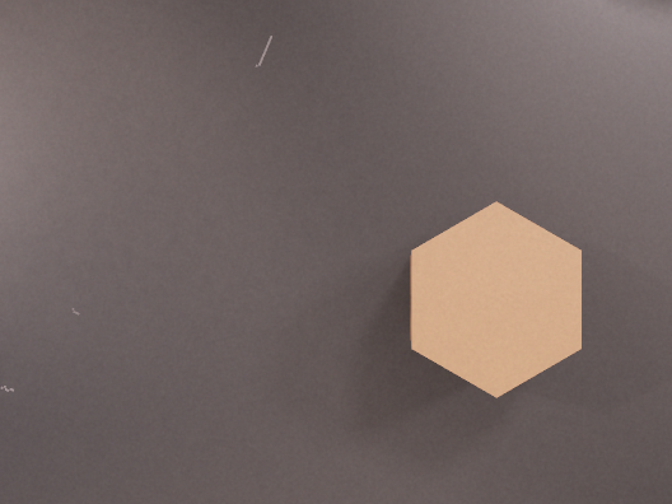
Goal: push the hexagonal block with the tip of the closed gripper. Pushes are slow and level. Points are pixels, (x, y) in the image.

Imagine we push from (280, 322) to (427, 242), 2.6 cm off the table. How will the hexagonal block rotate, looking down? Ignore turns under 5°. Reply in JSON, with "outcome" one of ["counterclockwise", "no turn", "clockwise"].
{"outcome": "clockwise"}
